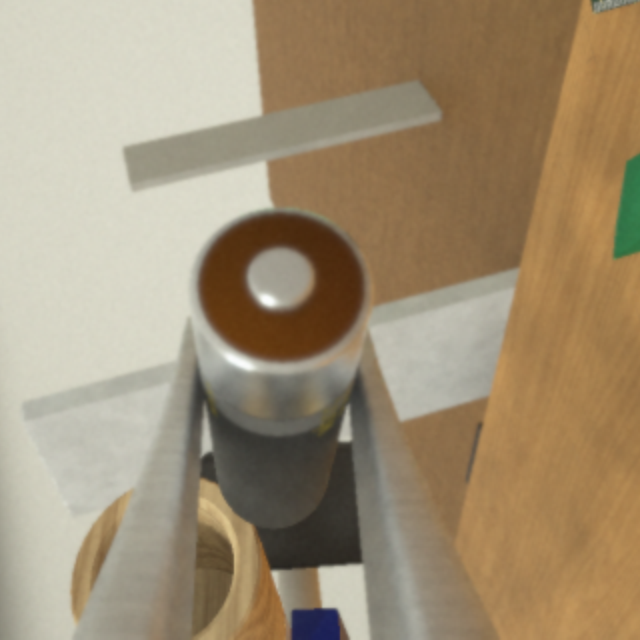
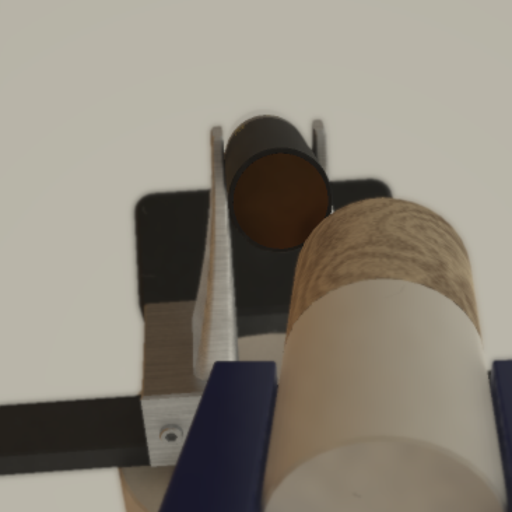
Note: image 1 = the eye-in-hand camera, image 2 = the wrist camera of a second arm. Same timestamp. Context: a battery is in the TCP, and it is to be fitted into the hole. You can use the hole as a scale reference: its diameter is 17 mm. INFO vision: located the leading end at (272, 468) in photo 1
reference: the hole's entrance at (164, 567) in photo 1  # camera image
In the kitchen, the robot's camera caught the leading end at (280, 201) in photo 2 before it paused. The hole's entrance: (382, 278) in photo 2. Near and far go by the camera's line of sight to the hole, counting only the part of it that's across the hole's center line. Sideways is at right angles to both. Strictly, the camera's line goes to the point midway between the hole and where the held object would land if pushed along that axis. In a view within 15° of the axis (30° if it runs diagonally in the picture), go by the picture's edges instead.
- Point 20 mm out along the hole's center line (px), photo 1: (121, 490)
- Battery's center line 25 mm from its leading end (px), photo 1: (275, 399)
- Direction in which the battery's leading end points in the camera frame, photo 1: [0.00, 0.60, 0.80]
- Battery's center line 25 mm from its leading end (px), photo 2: (271, 172)
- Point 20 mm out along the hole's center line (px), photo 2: (382, 218)
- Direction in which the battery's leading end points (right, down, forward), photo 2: [0.05, 0.38, -0.92]
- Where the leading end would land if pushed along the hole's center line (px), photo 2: (278, 211)
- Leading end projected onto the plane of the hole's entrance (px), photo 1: (276, 481)
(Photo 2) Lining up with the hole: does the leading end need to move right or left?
Right
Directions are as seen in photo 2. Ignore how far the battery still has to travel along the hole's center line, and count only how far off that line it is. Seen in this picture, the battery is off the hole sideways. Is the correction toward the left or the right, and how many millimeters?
Toward the right, 15 mm
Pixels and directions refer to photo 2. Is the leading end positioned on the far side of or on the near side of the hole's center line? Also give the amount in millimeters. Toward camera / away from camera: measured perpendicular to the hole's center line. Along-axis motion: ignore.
9 mm to the near side
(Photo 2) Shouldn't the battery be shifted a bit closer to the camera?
No
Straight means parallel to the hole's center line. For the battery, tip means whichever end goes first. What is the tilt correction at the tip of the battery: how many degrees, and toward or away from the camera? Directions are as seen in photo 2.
13° away from the camera
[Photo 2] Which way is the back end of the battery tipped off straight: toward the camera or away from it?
The back end is tipped away from the camera.
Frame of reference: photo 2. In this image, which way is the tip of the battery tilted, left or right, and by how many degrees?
Right, 7 degrees
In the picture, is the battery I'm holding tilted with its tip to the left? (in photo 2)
No
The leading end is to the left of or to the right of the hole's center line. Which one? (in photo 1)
Right
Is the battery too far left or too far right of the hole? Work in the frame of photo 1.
right
